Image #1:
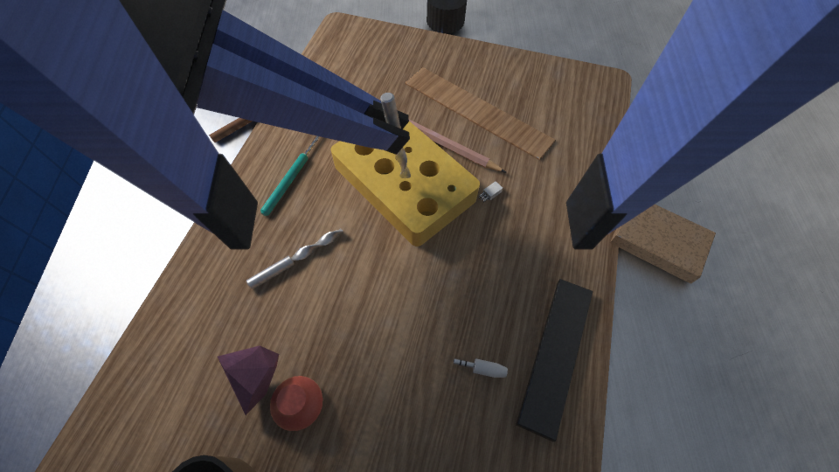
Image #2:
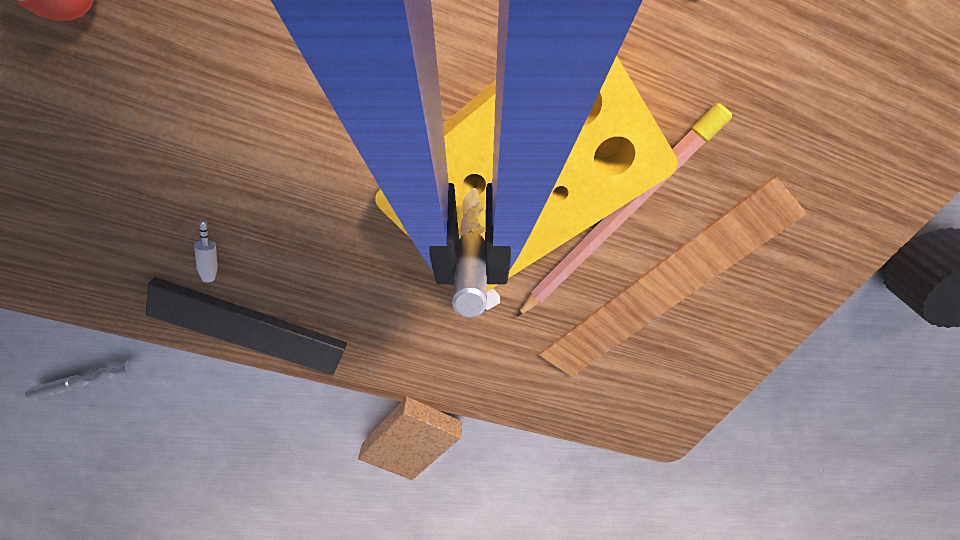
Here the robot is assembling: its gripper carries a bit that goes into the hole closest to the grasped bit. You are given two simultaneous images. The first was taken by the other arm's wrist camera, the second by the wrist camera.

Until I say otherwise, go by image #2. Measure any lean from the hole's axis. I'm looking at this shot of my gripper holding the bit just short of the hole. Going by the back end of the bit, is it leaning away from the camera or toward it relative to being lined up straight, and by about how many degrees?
Toward the camera, 7°
